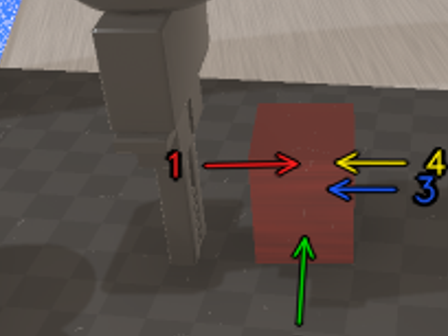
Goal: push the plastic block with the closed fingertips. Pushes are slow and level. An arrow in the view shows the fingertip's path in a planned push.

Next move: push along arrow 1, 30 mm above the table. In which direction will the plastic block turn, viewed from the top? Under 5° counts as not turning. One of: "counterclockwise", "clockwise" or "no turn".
clockwise
